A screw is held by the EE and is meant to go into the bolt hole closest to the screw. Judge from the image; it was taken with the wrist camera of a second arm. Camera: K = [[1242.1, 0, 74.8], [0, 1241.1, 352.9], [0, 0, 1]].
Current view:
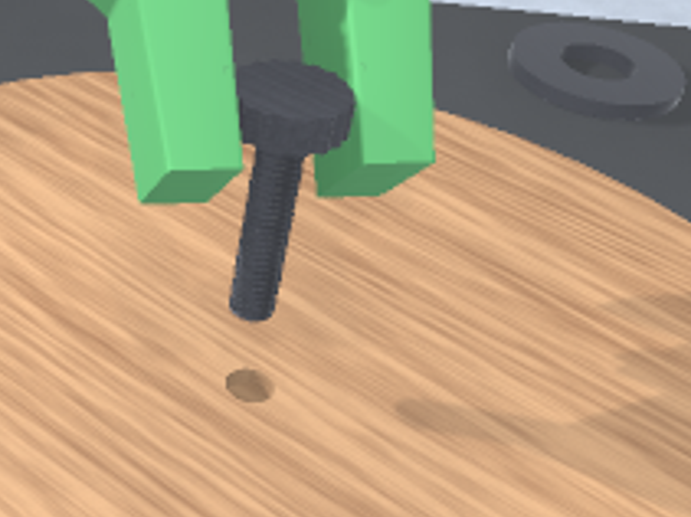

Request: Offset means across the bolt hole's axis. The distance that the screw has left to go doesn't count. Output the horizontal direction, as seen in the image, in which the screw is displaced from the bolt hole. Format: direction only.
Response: left
